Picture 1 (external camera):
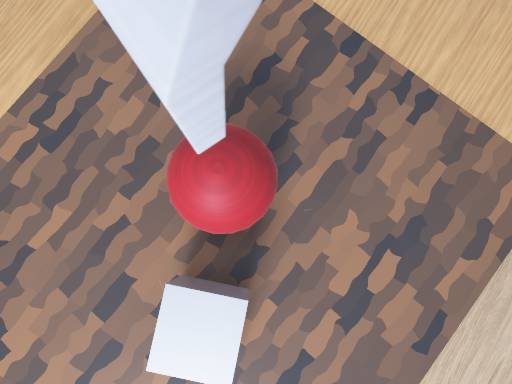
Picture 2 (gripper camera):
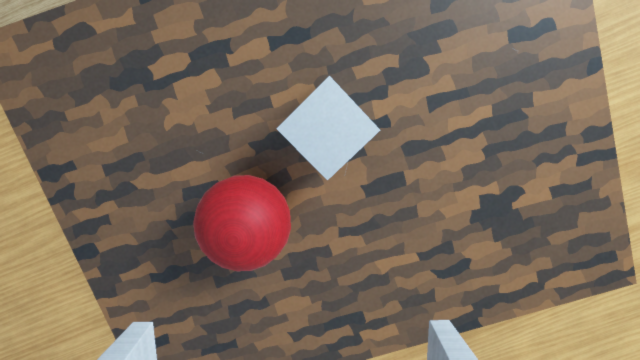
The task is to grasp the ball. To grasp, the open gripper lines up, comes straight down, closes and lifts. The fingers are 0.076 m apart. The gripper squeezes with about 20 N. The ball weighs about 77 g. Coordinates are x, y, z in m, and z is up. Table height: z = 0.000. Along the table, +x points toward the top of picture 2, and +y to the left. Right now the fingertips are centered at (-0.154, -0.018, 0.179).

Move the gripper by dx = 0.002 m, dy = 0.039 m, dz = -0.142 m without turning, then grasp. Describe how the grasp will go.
It's held firmly, and lifts cleanly.

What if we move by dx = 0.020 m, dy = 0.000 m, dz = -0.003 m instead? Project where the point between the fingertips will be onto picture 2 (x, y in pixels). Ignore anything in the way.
(290, 272)

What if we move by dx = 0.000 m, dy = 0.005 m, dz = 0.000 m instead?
(274, 344)

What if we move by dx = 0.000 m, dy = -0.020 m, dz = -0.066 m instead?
(347, 251)

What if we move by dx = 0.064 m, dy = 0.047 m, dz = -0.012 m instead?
(121, 110)

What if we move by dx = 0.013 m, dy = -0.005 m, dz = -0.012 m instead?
(311, 281)

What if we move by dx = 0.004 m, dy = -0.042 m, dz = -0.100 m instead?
(383, 218)

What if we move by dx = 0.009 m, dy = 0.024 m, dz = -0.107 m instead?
(259, 206)
